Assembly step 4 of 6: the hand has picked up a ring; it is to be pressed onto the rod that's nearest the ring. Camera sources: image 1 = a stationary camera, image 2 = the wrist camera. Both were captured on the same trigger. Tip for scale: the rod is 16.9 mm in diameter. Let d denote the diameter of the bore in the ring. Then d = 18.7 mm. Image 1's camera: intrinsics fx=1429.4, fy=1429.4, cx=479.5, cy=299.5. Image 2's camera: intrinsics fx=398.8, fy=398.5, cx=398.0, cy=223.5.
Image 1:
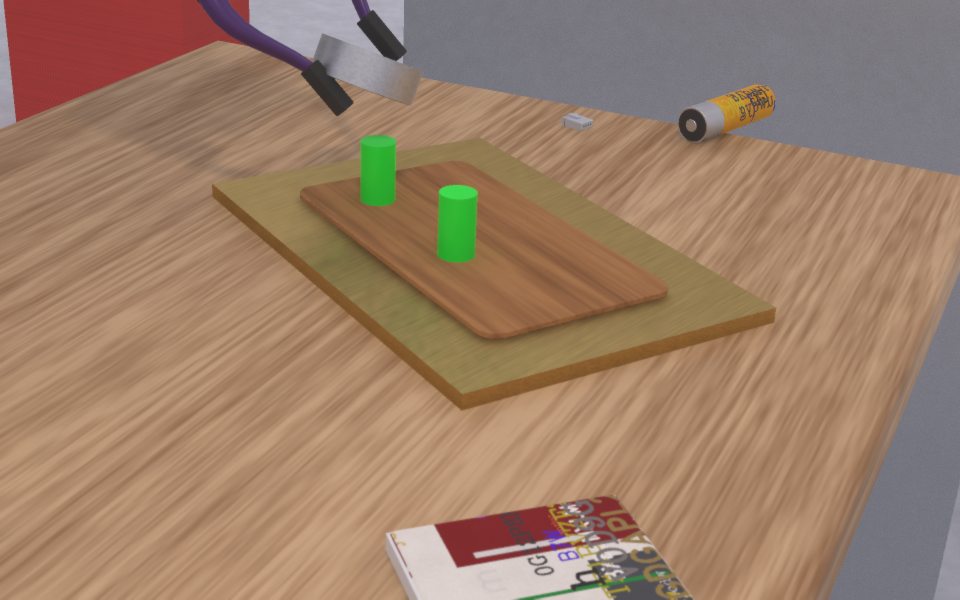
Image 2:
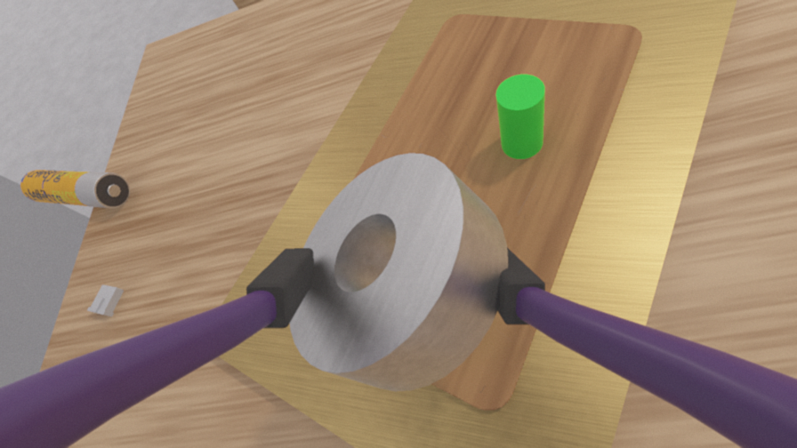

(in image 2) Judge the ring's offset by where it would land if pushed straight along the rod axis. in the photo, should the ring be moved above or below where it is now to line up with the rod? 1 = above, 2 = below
1
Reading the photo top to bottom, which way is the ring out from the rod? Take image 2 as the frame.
Toward the bottom
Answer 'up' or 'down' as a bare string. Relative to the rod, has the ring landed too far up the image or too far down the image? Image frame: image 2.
down
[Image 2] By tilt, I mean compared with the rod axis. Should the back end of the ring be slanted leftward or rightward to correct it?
It should be slanted rightward.
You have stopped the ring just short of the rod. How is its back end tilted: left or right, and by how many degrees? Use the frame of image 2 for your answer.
Left, 24°
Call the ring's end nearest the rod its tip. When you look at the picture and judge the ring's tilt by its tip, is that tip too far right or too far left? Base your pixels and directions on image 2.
The tip is too far right.
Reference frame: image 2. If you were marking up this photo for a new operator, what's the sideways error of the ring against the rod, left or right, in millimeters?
Left, 1 mm
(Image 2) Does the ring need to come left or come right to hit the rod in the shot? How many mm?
Right, 1 mm
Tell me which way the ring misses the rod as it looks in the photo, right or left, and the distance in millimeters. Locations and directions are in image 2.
Left, 1 millimeter
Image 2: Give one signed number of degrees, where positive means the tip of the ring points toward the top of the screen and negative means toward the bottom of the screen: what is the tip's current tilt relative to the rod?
-7
